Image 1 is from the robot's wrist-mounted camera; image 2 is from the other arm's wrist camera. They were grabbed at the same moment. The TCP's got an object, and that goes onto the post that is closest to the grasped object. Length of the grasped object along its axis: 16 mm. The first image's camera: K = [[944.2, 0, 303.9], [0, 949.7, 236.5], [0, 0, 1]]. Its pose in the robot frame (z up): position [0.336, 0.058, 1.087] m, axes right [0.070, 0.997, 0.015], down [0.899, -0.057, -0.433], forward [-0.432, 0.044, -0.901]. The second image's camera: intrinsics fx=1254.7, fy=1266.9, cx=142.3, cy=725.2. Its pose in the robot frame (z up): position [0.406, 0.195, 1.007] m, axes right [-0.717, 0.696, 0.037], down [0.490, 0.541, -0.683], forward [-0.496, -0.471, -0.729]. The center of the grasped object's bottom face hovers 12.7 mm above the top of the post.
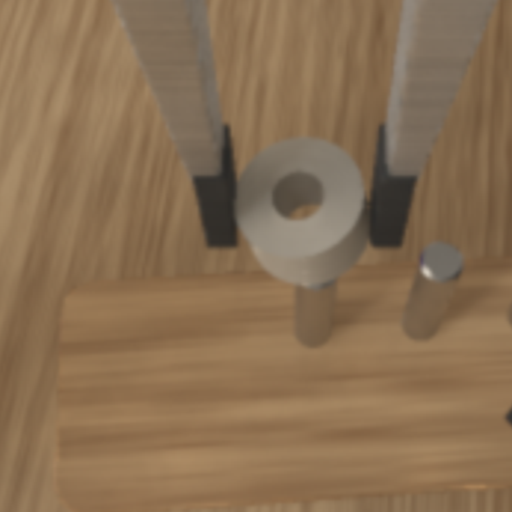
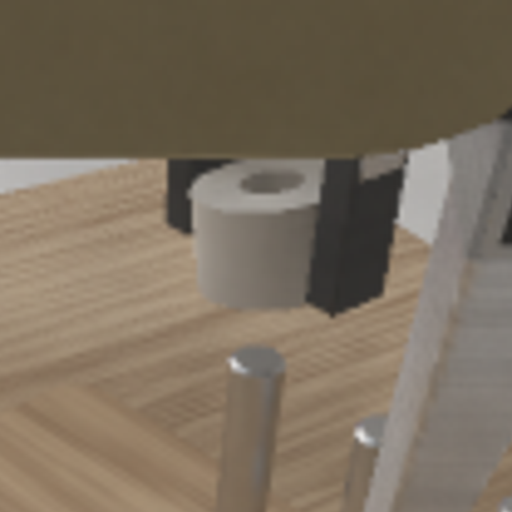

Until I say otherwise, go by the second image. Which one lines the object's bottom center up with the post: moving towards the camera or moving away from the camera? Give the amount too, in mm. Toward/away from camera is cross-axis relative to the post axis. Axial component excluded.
towards, 4.1 mm
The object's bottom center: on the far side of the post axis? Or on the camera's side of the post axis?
far side
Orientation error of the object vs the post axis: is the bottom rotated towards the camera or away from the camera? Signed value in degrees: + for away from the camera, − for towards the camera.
-5
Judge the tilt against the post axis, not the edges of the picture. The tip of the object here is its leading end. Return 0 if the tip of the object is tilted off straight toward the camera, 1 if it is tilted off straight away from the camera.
0
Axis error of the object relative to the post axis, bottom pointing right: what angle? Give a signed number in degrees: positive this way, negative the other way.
9
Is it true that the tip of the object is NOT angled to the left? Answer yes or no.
yes
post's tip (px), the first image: (317, 267)
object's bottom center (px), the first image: (310, 227)
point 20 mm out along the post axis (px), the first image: (319, 228)
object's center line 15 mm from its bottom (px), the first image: (298, 198)
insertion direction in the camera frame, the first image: [-0.01, 0.43, 0.90]
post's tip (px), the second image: (258, 357)
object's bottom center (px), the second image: (275, 279)
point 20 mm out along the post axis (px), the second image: (271, 248)
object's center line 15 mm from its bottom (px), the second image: (271, 189)
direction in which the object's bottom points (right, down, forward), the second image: [0.11, 0.75, 0.65]
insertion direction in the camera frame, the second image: [-0.04, 0.68, 0.73]
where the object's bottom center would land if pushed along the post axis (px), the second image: (267, 346)
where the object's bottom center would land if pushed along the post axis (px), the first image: (309, 251)
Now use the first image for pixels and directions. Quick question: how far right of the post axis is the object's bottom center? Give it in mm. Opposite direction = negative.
-2.0
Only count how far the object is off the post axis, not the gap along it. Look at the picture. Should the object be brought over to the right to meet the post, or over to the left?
right
